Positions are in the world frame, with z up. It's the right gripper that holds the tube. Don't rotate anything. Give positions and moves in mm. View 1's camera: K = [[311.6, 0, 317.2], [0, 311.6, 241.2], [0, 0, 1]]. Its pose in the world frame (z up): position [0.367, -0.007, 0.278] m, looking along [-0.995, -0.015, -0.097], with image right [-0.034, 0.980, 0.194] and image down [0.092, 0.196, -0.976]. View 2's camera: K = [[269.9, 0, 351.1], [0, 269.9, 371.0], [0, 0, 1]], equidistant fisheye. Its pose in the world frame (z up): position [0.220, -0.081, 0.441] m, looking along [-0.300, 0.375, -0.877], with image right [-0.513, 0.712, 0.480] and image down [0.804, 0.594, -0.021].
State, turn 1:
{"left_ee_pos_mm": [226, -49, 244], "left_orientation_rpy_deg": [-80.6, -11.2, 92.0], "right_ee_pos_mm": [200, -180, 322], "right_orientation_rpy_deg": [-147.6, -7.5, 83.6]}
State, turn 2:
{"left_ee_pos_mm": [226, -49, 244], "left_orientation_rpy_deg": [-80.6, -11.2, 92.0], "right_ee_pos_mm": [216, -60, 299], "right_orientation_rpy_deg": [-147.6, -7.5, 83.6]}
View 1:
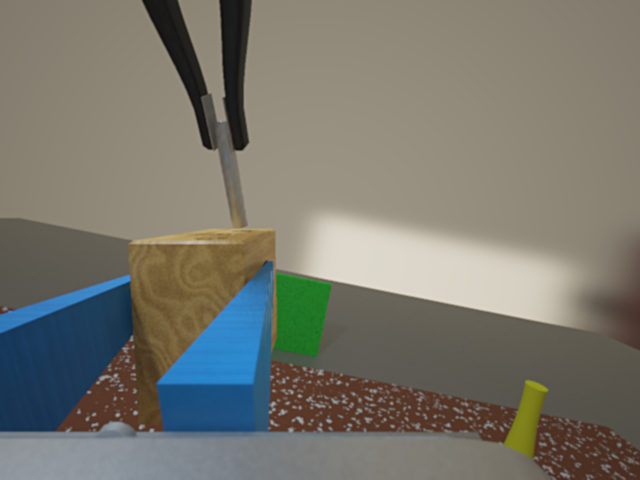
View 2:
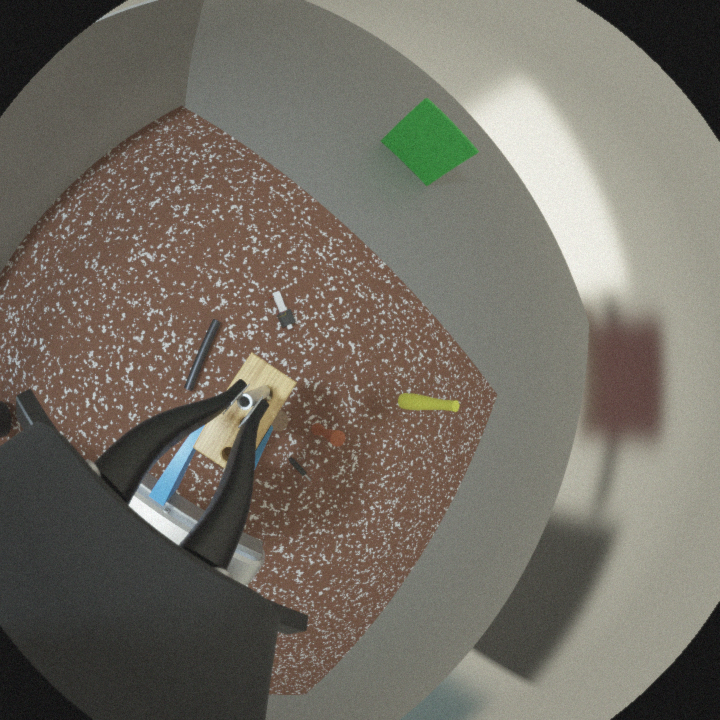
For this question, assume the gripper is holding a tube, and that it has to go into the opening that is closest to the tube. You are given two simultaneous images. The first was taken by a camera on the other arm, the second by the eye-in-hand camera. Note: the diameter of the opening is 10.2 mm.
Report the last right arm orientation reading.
[-147.6, -7.5, 83.6]
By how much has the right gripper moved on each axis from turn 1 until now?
[16, 120, -23]
